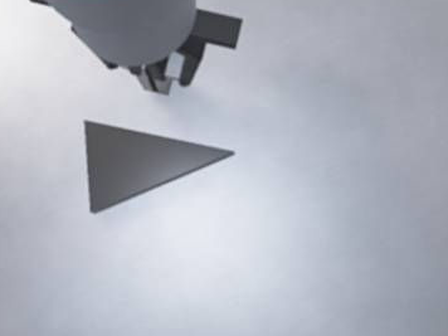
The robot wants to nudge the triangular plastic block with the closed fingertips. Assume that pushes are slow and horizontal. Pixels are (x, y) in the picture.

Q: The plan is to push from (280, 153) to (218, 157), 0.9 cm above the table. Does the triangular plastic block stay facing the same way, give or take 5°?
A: Yes.
